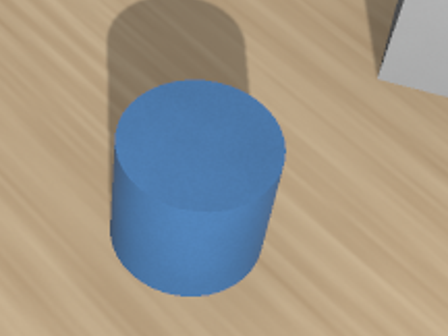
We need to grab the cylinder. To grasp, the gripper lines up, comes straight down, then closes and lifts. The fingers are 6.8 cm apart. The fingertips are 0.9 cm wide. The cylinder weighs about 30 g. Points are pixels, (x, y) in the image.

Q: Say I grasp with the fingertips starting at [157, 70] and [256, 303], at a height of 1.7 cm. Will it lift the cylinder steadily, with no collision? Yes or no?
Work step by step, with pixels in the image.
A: Way in: clear.
The fingers overlap it by 1.6 cm from their tips.
Width at the pads: 3.5 cm
Once gripped, the pads press on it head-on.
Weight: about 30 g
Center of mass: [192, 189], 0.3 cm horizontally from the middle of where it's gripped
The pads can hold that.
Answer: Yes
